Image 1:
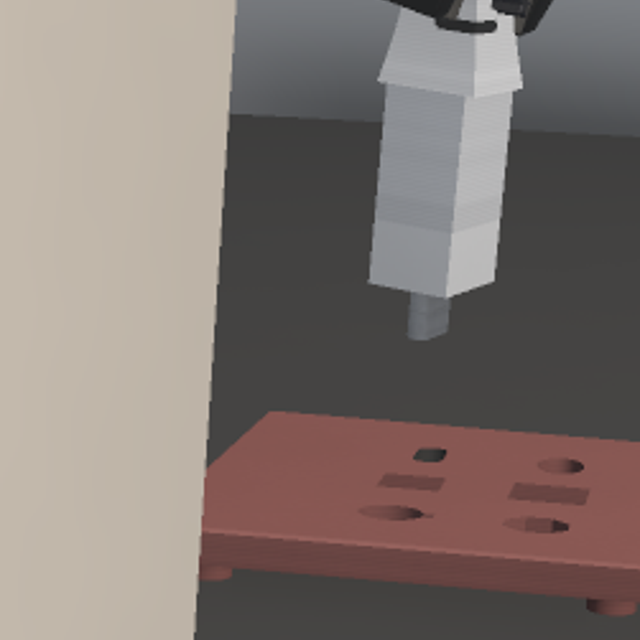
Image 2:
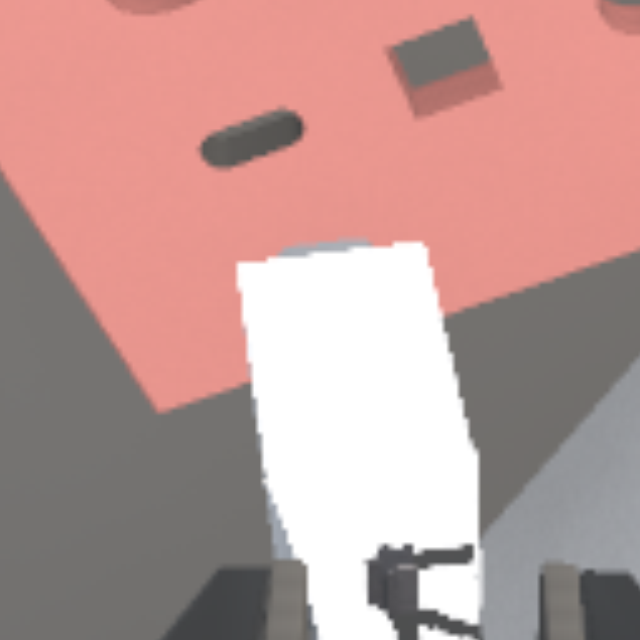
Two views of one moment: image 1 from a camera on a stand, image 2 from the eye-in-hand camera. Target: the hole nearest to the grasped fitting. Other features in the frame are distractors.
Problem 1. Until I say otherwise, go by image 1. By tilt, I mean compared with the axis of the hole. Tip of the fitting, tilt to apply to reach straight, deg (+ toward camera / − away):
4°
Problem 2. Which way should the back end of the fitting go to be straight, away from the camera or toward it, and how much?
Away from the camera, 4 degrees.
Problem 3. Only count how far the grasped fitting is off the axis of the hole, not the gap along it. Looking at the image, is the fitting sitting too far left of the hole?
Yes
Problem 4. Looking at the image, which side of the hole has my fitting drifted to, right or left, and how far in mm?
Left, 1.3 mm
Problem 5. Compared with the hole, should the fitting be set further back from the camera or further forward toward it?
Further back
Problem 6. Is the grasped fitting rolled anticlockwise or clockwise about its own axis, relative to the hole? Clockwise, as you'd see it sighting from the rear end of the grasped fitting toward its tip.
Clockwise
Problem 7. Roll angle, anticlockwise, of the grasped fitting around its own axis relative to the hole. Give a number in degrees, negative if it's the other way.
-19
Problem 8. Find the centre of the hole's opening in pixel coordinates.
(430, 454)
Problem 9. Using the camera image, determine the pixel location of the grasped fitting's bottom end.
(427, 334)
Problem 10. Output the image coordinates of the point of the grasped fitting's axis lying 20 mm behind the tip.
(443, 160)
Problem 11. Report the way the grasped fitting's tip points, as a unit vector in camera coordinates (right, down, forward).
[-0.11, 0.97, 0.20]
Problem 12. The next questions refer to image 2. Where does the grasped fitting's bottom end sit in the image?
(325, 256)
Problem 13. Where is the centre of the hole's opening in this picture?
(252, 139)
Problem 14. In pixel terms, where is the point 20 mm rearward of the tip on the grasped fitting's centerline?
(359, 444)
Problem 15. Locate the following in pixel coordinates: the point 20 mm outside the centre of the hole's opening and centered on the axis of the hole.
(263, 319)
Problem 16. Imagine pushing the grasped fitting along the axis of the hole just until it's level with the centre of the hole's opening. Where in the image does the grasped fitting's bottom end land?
(313, 125)
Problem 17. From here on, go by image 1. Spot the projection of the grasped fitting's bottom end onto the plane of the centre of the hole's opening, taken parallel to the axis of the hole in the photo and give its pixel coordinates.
(418, 462)
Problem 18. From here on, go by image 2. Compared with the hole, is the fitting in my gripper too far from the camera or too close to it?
It's too close to the camera.
